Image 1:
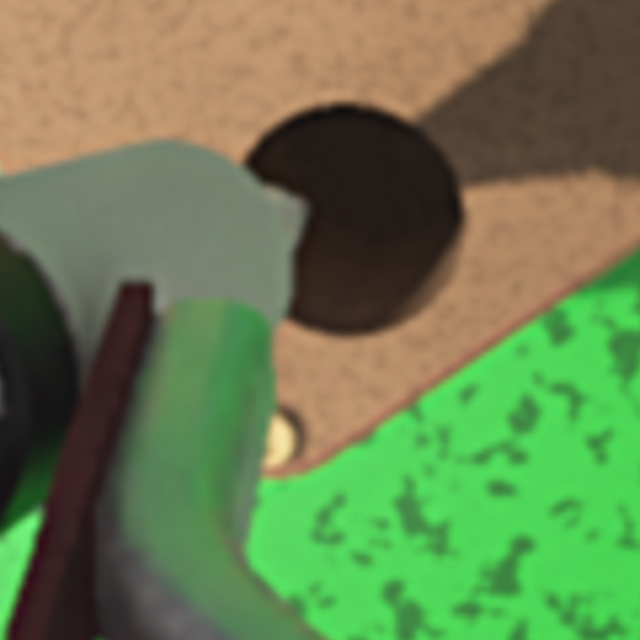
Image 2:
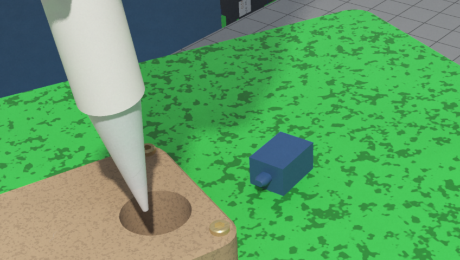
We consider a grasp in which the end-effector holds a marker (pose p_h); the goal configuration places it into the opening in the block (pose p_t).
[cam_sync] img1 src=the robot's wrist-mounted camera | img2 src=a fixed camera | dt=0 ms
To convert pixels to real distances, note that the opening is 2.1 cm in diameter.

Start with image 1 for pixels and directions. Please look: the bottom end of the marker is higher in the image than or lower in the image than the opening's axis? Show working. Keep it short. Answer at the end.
Leading end at (297, 209), opening at (346, 221)
Gap along the axis ≈ 3.9 mm
Pushed straight in, it lands at (302, 200)
Its miss has a component of 20.6 px toward the top of the picture
Scale that way ≈ 11.29 px/mm
Offset = 20.6 / 11.29 = 1.8 mm
Final answer: Higher
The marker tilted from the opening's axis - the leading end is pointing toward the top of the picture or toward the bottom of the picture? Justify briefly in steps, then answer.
Leading end at (297, 209)
50 mm back along its center line: (124, 286)
If it were straight, that would be at (209, 358)
The difference has a component of 69.6 px toward the top of the picture
At about 15.16 px/mm, that's 69.6 / 15.16 = 4.6 mm
Its rear end leans asin(4.6 / 50) = 5° that way, so its leading end points toward the bottom of the picture
Final answer: Down
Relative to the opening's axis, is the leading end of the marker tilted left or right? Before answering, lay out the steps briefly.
Leading end at (297, 209)
50 mm back along its center line: (124, 286)
If it were straight, that would be at (209, 358)
The difference has a component of 83.4 px left
At about 15.31 px/mm, that's 83.4 / 15.31 = 5.4 mm
Its rear end leans asin(5.4 / 50) = 6° that way, so its leading end points right
Final answer: Right
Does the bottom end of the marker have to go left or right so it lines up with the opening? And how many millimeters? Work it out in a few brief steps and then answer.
Leading end at (297, 209), opening at (346, 221)
Gap along the axis ≈ 3.9 mm
Pushed straight in, it lands at (302, 200)
Its miss has a component of 43.1 px left
Scale that way ≈ 11.42 px/mm
Offset = 43.1 / 11.42 = 3.8 mm
Final answer: 3.8 mm right
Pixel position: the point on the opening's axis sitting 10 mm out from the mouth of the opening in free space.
(334, 244)
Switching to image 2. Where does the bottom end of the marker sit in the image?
(145, 209)
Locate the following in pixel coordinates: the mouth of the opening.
(155, 212)
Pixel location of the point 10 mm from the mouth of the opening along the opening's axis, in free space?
(151, 184)
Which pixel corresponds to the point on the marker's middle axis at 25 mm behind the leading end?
(124, 141)
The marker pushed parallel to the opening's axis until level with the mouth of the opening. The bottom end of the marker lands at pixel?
(146, 220)
